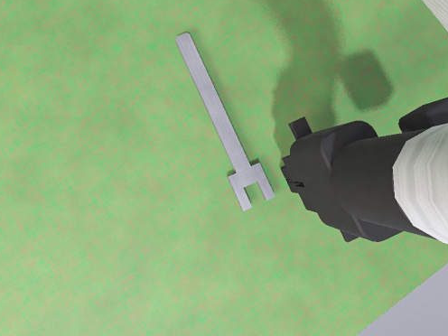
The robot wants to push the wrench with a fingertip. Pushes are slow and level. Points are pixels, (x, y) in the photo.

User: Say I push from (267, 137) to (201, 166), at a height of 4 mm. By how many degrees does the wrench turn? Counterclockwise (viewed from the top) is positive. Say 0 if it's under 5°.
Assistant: -29
